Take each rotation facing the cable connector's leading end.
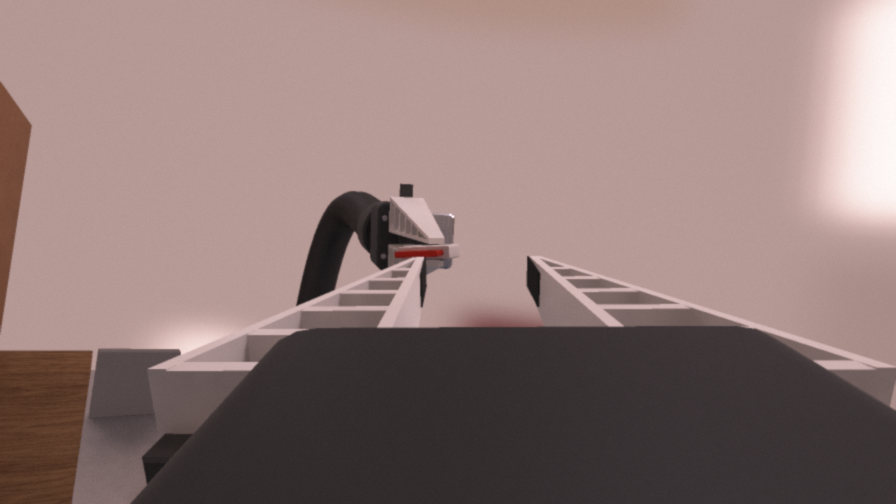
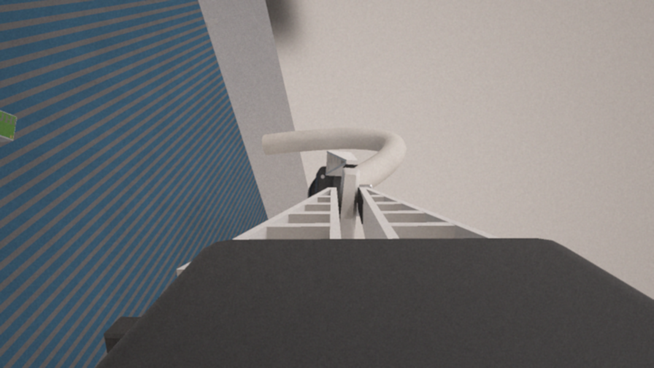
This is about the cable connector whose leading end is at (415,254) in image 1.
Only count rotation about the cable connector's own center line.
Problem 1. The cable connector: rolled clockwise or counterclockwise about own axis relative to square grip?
Counterclockwise
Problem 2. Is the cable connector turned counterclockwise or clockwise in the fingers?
Counterclockwise
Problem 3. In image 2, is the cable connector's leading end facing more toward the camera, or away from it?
Away
